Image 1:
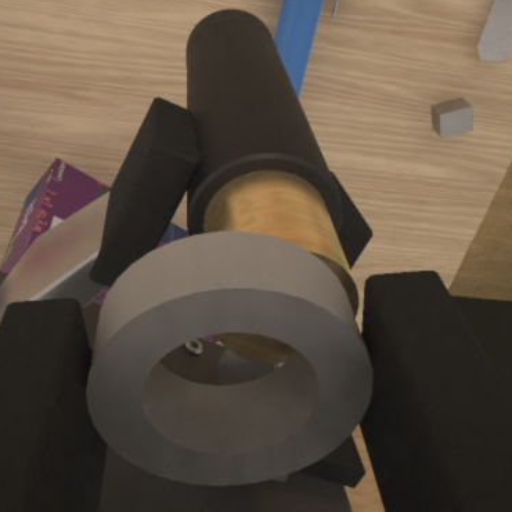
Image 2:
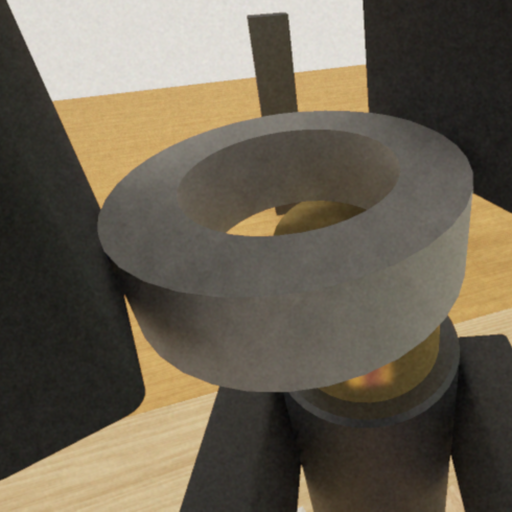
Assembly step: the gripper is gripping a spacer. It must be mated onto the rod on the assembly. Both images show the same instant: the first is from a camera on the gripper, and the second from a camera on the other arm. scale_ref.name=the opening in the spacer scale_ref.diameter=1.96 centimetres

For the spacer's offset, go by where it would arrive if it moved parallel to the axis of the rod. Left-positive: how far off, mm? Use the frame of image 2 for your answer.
6 mm

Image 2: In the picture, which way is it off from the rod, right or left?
left

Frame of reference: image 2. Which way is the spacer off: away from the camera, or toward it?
toward
